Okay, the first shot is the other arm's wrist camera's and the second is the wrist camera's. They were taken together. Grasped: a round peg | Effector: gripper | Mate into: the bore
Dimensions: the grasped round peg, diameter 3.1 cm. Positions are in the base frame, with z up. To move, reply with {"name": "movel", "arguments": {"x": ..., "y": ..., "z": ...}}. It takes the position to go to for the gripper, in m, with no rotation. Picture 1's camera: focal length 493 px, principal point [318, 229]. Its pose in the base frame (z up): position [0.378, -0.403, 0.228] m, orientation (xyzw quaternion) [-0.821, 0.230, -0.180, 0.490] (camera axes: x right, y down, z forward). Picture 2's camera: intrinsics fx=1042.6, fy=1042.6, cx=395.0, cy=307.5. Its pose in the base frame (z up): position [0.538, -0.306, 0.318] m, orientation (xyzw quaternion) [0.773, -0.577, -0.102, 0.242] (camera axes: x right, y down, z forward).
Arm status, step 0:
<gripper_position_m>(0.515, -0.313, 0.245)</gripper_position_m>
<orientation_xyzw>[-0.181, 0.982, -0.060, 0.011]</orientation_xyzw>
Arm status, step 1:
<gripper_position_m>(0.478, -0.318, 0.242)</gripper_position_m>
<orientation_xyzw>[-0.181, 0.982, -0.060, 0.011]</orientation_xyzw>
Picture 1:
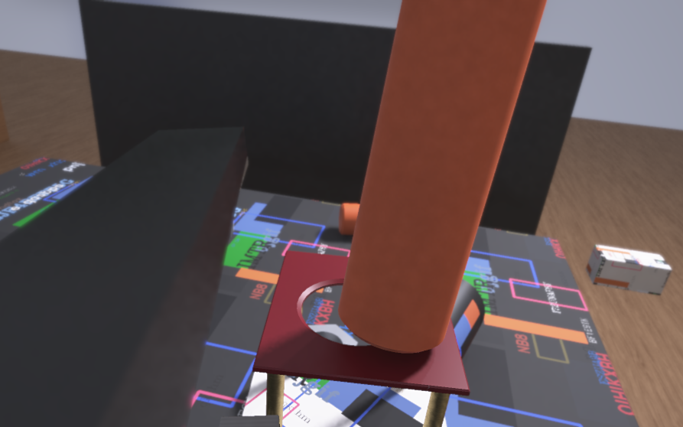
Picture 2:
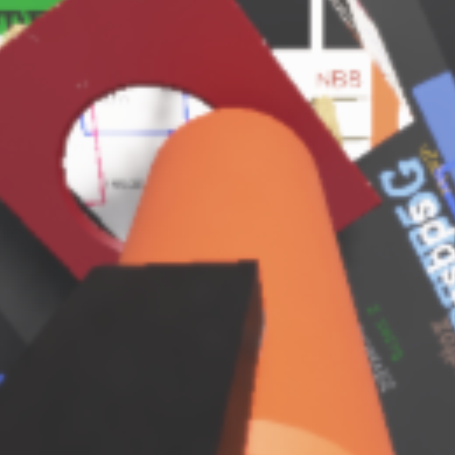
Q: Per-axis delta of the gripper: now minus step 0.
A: (-0.037, -0.005, -0.003)

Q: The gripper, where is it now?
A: (0.478, -0.318, 0.242)

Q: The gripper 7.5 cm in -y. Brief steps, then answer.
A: Now at (0.478, -0.318, 0.242)
Move by (0.000, -0.075, 0.000)
x: 0.478 + 0.000 = 0.478
y: -0.318 - 0.075 = -0.393
z: 0.242 + 0.000 = 0.242
So: {"name": "movel", "arguments": {"x": 0.478, "y": -0.393, "z": 0.242}}
